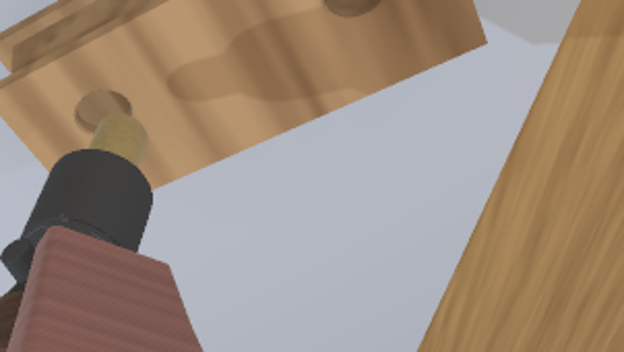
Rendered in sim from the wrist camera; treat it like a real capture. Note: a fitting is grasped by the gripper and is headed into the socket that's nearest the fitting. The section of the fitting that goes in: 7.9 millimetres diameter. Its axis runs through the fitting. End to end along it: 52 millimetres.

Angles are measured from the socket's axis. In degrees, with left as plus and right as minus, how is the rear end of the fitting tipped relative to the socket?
+16°
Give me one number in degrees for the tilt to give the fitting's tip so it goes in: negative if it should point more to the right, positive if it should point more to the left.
+16°
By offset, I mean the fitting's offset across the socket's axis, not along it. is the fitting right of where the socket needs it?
yes
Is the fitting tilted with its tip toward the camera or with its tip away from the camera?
It's tilted 4° with its tip away from the camera.
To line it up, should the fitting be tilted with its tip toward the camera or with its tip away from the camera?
Tilt it 4° with its tip toward the camera.
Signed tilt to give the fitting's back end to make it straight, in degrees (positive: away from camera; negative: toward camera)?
+4°
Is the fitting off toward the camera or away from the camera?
toward the camera
